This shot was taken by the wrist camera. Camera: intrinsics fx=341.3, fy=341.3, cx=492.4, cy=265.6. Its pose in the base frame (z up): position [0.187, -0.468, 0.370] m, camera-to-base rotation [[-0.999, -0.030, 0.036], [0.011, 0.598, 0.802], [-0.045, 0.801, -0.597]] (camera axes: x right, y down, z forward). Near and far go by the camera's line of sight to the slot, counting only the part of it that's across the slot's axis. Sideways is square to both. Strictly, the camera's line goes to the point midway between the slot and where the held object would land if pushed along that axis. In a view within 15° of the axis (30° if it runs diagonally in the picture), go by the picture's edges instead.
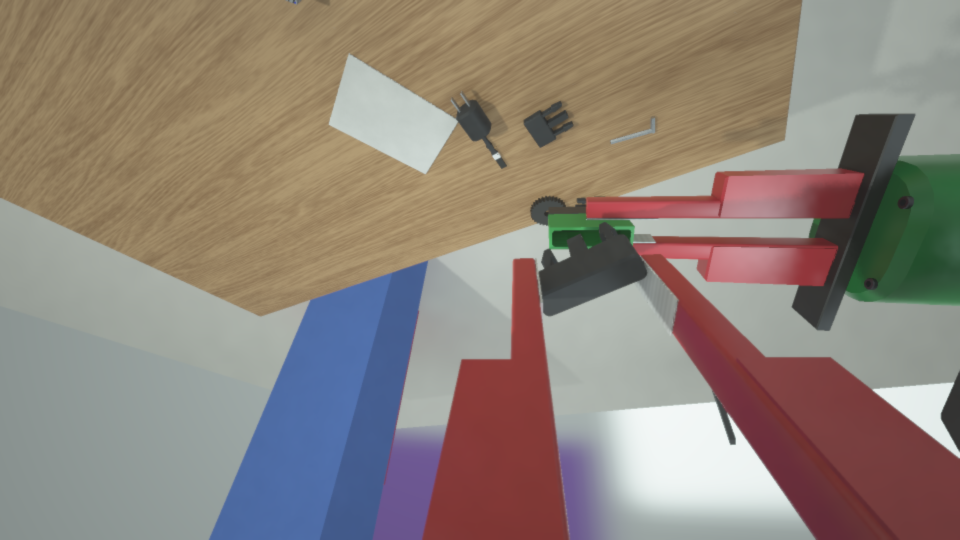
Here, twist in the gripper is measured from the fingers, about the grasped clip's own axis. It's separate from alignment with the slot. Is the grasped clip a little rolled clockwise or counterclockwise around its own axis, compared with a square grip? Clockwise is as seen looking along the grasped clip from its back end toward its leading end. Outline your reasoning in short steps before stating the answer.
Across its leading end, its midline runs from (546, 257) to (608, 228)
Square in the fingers, that would run from (543, 243) to (611, 242)
So it's rolled about 27° counterclockwise
Final answer: counterclockwise
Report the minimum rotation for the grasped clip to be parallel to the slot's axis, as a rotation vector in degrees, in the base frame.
[1, 1, 0]
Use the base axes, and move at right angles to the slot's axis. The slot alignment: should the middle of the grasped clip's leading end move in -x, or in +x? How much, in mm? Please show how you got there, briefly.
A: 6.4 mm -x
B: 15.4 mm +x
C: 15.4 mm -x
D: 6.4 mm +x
Move right ≈ 6.7 mm, along [-0.92, -0.38, -0.12]
Move away from the camera ≈ 0.5 mm, along [-0.39, 0.79, 0.48]
x: 6.7 × -0.92 + 0.5 × -0.39 = -6.4 mm
Final answer: A
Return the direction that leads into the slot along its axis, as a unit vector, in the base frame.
[-0.09, 0.49, -0.87]
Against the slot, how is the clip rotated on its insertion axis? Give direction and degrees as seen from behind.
Anticlockwise 27°
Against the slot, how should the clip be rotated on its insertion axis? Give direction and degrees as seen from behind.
Clockwise 27°
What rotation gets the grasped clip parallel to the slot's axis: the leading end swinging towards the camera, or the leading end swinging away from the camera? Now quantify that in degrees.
1° away
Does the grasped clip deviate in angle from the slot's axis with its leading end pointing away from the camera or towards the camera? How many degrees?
1° towards
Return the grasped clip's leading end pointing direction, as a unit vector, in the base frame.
[-0.07, 0.48, -0.88]
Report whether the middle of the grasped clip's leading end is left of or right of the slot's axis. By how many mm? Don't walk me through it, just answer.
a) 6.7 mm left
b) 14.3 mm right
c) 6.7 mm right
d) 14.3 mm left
a
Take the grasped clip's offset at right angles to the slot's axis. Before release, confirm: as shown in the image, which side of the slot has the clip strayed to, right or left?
Left
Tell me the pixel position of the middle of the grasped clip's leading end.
(576, 243)
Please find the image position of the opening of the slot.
(590, 238)
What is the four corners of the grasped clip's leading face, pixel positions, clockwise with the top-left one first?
(543, 250), (605, 221), (612, 234), (550, 263)
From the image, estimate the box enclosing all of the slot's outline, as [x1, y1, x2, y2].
[552, 229, 631, 246]
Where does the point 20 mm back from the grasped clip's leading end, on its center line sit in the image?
(581, 259)
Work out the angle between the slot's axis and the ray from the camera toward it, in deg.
20
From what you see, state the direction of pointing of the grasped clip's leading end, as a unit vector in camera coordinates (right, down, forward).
[0.12, -0.41, 0.90]
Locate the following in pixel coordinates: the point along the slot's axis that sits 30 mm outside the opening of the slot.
(600, 263)
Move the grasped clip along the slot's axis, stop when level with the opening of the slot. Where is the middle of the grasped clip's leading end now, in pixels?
(576, 241)
